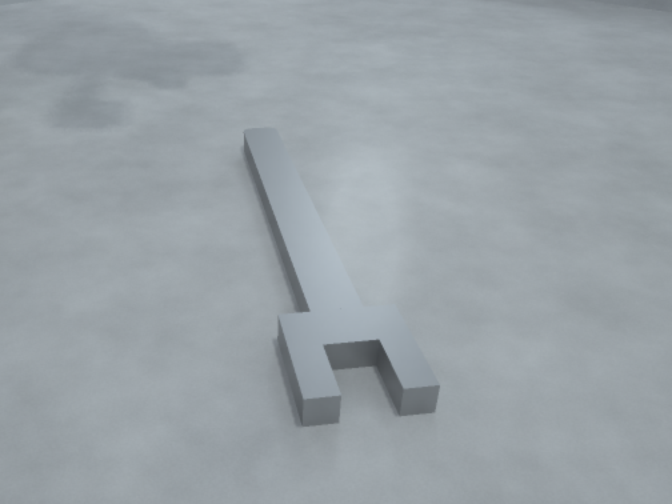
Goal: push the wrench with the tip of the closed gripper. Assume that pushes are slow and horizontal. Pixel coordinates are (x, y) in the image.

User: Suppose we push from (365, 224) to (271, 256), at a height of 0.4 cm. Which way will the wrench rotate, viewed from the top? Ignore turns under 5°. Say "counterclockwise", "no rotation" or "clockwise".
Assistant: no rotation

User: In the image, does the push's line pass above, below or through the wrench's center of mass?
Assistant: Through it

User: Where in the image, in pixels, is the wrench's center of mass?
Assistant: (302, 241)

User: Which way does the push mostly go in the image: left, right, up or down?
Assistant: left
